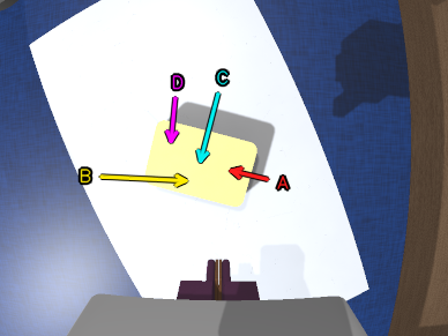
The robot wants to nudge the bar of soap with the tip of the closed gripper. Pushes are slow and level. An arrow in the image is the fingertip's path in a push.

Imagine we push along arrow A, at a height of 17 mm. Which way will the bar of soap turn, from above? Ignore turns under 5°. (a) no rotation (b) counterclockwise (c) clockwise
a
